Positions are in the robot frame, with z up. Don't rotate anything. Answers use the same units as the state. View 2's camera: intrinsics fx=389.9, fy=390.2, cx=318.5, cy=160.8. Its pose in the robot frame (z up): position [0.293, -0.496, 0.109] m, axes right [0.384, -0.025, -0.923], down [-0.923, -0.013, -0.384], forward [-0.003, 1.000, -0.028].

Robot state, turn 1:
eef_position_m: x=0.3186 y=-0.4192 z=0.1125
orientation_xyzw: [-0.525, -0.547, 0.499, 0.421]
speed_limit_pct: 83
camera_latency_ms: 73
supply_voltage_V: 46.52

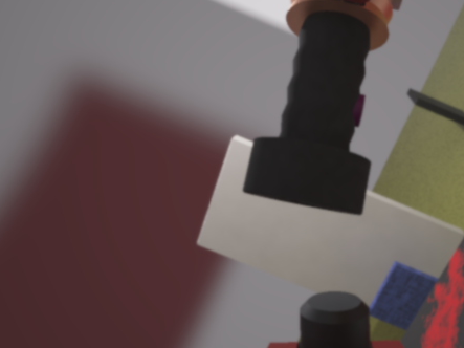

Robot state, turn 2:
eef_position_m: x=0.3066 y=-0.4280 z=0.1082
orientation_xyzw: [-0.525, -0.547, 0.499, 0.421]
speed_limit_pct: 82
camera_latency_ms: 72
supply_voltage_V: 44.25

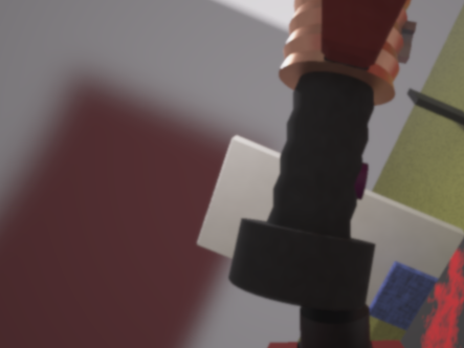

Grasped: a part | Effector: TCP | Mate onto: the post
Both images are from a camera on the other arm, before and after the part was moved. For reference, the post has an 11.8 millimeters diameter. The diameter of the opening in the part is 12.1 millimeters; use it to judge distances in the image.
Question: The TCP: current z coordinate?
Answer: 0.1082
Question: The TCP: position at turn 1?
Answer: x=0.3186 y=-0.4192 z=0.1125
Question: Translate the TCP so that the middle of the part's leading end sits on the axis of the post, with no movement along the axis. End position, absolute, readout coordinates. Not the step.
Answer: x=0.3091 y=-0.4250 z=0.1026
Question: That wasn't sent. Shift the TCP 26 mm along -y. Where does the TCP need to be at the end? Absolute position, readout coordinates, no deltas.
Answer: x=0.3066 y=-0.4540 z=0.1082
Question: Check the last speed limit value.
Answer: 82%
